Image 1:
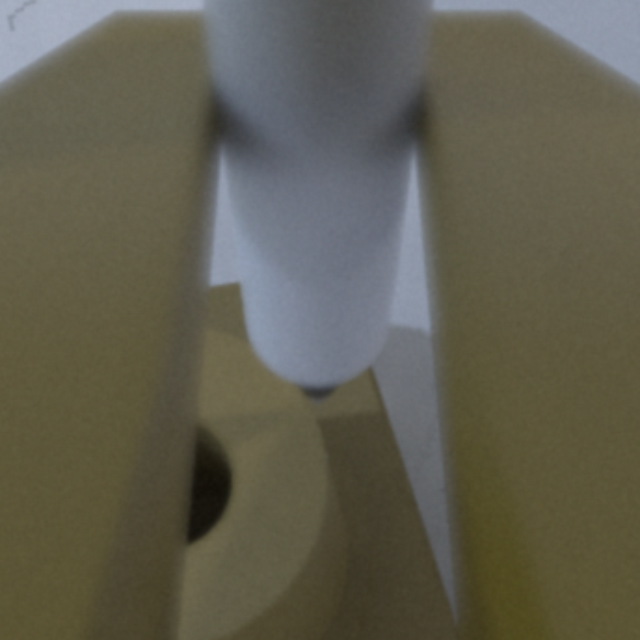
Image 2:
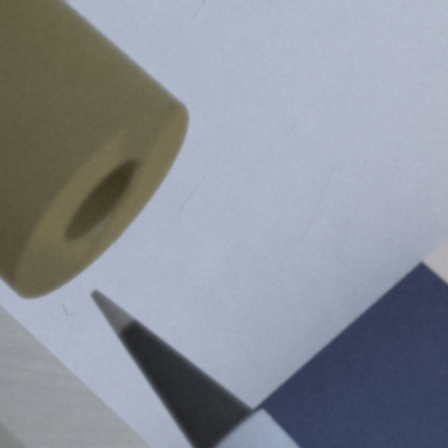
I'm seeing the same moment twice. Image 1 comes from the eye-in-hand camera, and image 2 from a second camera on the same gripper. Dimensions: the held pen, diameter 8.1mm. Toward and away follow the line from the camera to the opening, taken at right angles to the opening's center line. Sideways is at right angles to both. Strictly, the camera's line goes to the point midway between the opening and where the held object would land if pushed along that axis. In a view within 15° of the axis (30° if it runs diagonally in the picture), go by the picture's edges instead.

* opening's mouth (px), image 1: [164, 481]
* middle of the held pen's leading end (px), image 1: [318, 398]
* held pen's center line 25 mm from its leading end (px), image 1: [318, 285]
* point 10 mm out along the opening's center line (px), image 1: [140, 444]
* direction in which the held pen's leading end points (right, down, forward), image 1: [0.00, 0.39, 0.92]
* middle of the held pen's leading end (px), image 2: [93, 292]
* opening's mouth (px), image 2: [103, 204]
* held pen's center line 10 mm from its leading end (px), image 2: [163, 367]
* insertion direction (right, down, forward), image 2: [-0.71, -0.68, 0.17]
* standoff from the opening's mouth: 2.1 mm
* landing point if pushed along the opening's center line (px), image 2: [77, 278]
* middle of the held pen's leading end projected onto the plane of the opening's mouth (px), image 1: [320, 406]
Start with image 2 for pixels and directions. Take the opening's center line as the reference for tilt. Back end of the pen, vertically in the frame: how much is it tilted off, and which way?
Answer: 4°, down
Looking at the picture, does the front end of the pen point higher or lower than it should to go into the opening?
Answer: higher
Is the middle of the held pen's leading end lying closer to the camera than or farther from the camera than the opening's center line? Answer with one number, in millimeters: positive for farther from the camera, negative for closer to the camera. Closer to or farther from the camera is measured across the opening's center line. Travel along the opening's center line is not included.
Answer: +9.5
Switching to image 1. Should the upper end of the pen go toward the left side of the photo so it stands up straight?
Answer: Yes
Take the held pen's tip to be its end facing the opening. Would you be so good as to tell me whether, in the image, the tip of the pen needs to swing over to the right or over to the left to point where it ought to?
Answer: It needs to swing 3° over to the right.
